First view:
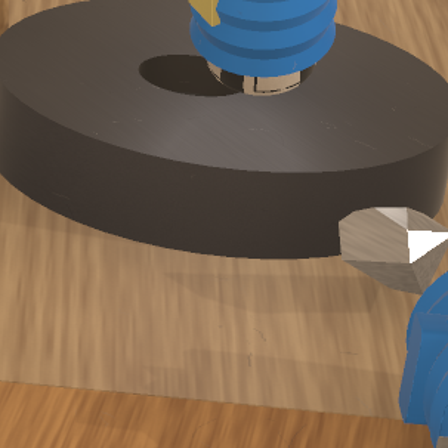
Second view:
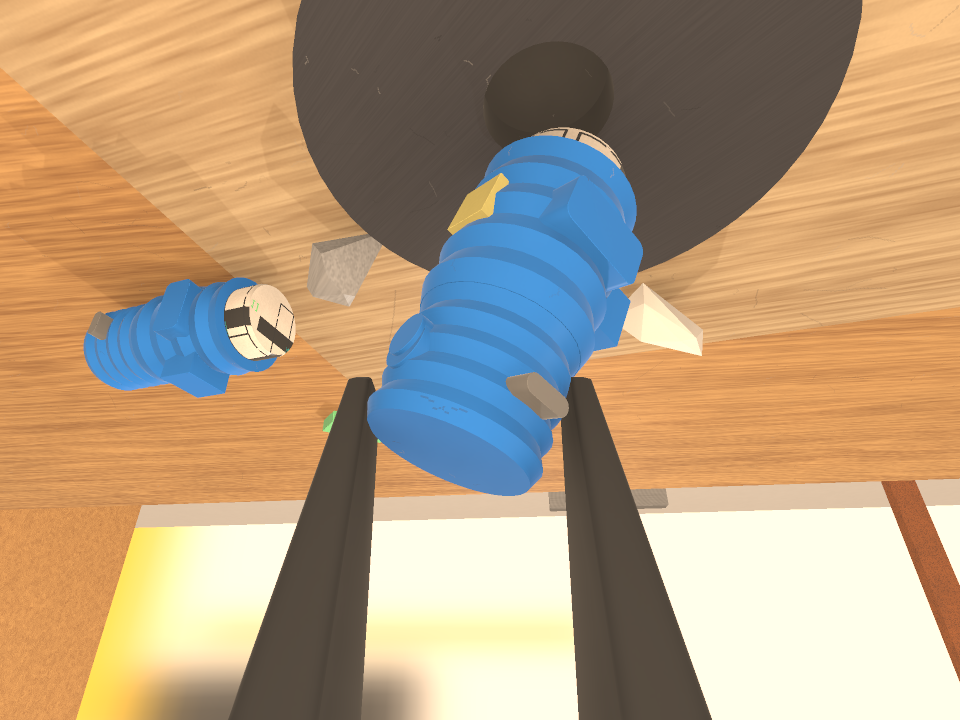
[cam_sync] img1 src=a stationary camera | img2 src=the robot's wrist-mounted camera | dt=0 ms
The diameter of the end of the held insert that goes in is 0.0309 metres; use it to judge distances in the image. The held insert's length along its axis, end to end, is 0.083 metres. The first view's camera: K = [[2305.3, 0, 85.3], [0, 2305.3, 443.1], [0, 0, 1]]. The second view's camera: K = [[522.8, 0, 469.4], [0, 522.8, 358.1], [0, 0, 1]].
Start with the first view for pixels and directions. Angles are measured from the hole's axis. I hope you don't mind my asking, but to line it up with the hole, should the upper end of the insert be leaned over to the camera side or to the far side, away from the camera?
Far side
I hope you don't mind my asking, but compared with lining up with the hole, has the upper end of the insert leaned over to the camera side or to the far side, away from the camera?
Camera side
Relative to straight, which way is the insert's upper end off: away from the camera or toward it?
Its upper end is off toward the camera.
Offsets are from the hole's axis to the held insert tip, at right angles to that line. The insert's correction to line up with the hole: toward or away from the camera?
Toward
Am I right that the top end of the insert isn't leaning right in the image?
Yes
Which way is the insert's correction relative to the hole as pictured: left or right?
Left
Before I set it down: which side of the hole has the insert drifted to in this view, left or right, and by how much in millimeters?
Right, 17.9 millimeters
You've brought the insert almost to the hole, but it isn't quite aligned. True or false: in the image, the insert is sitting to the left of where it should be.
False
